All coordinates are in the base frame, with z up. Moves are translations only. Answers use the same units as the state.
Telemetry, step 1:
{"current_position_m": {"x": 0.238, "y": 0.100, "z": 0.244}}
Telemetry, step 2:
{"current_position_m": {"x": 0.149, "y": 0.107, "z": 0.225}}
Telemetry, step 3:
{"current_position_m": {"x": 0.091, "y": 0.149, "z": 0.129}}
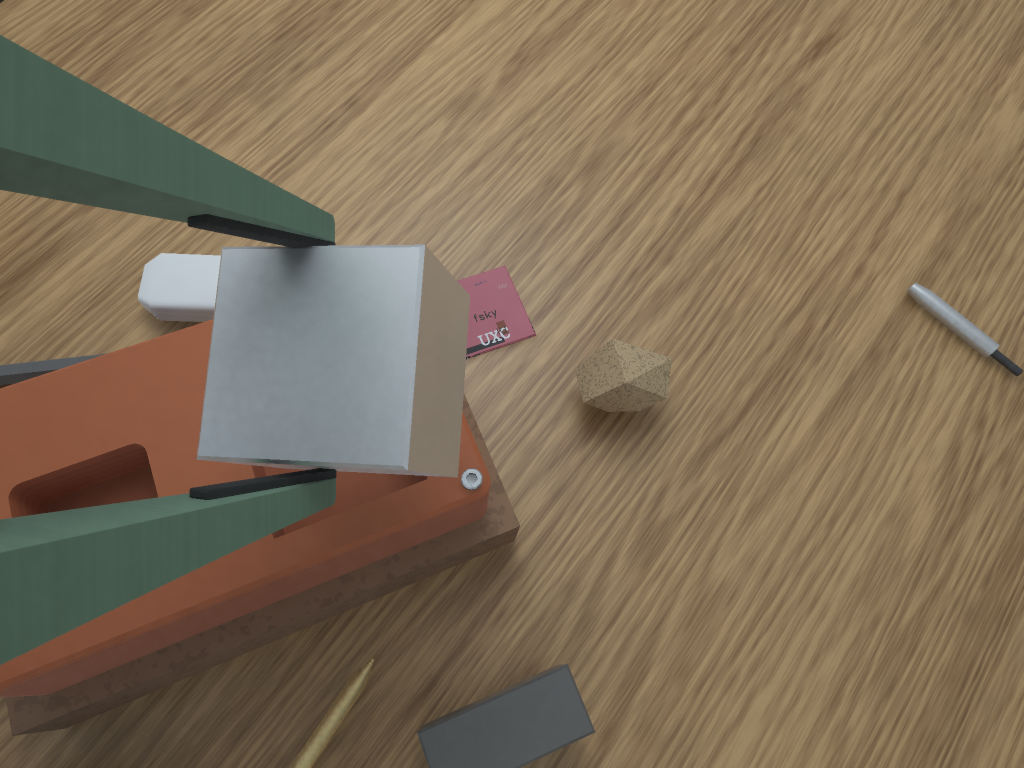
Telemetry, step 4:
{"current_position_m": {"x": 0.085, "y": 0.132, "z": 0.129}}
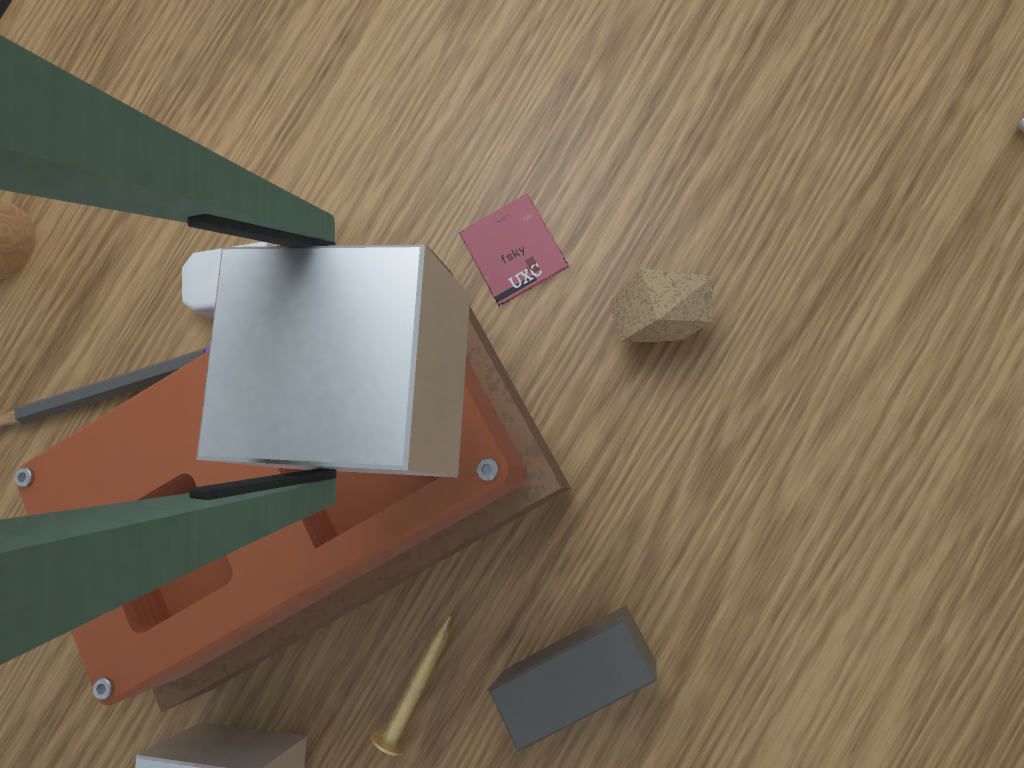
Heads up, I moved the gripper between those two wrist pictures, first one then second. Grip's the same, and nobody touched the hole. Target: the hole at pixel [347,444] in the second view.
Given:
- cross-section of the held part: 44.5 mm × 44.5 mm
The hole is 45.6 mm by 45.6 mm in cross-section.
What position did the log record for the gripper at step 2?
{"x": 0.149, "y": 0.107, "z": 0.225}
